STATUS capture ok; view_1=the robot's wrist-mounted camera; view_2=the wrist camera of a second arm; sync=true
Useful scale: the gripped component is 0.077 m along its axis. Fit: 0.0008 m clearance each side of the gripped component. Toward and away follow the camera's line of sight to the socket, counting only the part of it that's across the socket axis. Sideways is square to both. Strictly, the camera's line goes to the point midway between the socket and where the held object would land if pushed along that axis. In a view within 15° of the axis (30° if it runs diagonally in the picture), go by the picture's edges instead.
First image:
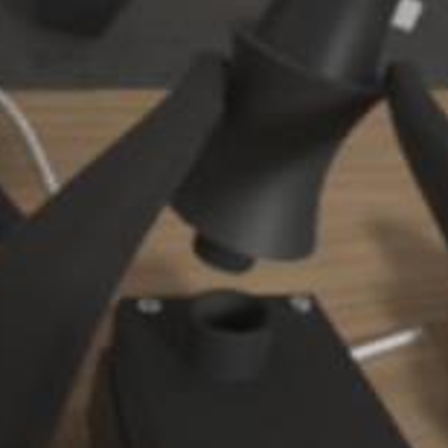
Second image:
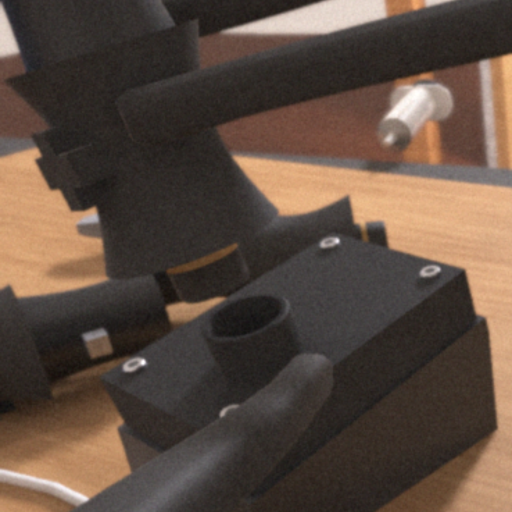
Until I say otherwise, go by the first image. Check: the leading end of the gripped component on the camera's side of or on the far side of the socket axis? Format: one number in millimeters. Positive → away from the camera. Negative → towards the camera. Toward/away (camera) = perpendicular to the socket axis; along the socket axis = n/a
3.2
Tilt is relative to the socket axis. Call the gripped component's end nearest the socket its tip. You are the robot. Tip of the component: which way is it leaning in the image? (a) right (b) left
b
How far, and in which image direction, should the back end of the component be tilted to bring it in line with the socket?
11.8° to the left
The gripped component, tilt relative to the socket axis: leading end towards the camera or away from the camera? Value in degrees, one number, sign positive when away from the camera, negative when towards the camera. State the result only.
-1.2
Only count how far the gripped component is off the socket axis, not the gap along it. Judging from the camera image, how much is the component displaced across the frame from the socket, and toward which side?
4.0 mm toward the left
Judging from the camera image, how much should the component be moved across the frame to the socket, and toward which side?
4.0 mm toward the right
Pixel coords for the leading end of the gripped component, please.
[221, 255]
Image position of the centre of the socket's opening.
[231, 310]
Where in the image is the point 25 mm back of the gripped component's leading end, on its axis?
[271, 145]
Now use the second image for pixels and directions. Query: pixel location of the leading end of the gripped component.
[216, 288]
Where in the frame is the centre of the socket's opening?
[244, 316]
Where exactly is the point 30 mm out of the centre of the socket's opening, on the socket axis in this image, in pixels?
[186, 176]
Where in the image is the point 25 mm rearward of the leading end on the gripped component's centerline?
[155, 160]
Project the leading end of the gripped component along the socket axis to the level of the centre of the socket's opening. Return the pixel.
[234, 330]
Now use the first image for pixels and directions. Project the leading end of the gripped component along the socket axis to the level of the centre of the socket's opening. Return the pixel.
[212, 298]
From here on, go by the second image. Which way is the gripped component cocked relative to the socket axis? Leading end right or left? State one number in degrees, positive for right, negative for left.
2.2
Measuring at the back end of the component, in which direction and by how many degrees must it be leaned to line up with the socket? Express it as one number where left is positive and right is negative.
-2.2°
